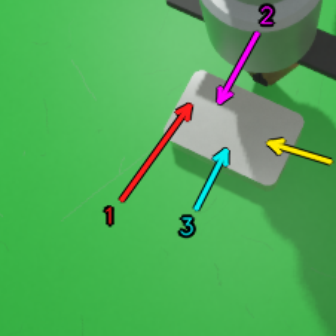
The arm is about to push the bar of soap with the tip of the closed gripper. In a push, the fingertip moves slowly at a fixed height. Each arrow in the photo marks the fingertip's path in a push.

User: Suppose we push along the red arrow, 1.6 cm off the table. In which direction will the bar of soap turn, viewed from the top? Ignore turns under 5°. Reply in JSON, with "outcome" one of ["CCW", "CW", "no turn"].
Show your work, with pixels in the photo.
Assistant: The push goes from [122, 199] to [189, 106].
In the photo, it goes mostly up.
The center of mass is at [235, 131].
The push's line passes left of the center of mass.
Pushing up, left of the center of mass, turns it clockwise.
Answer: {"outcome": "CW"}
